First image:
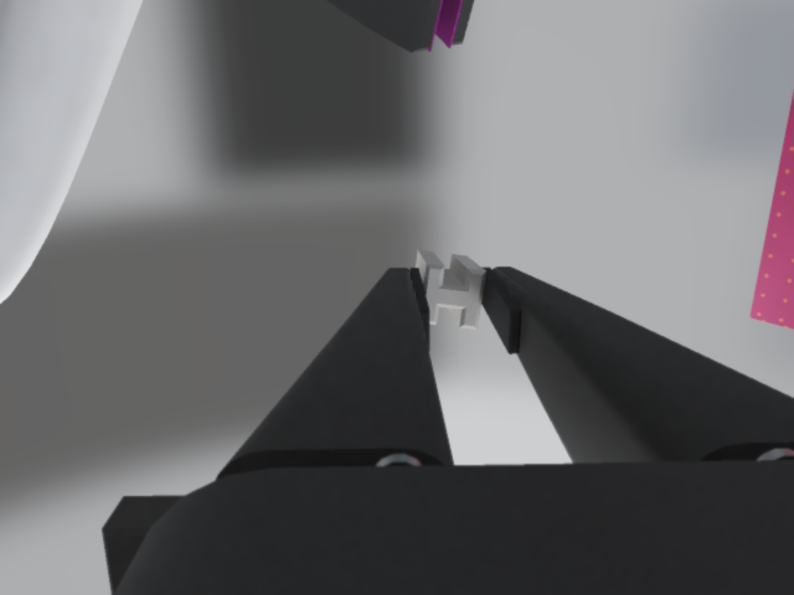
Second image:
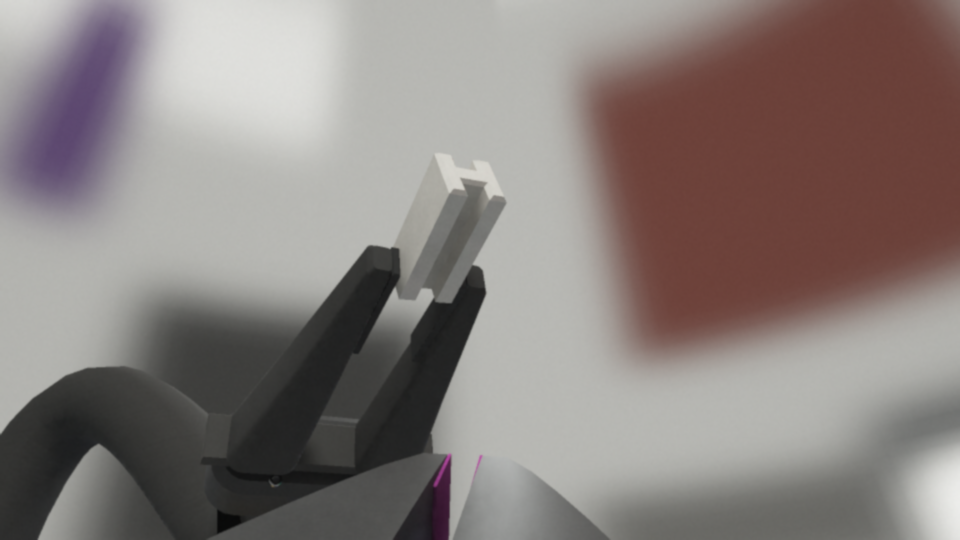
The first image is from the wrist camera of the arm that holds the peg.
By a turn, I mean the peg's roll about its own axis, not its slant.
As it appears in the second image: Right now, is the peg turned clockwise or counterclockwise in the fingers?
Counterclockwise
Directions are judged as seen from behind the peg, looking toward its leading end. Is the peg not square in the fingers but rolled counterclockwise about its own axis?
No
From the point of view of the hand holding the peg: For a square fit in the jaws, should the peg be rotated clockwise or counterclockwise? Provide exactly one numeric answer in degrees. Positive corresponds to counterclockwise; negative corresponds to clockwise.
7
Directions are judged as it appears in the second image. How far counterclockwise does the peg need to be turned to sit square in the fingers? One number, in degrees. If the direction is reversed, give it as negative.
-7
